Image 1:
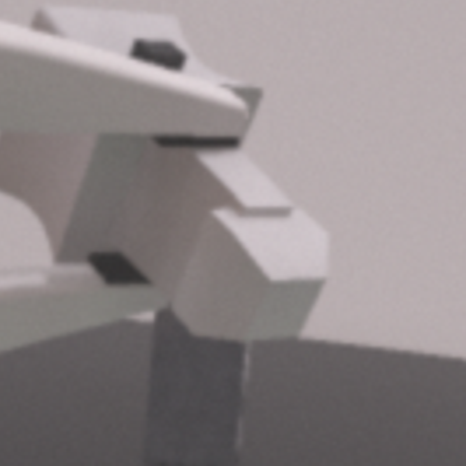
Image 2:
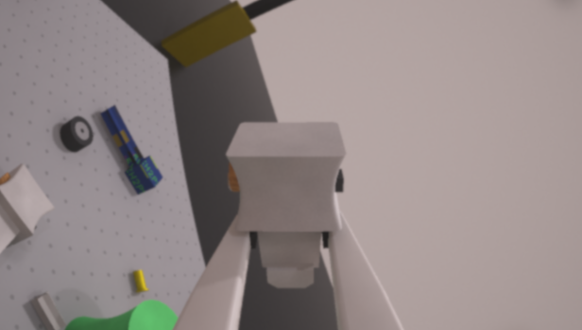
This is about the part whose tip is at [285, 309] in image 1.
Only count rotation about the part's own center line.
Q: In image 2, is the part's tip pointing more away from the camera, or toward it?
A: Away
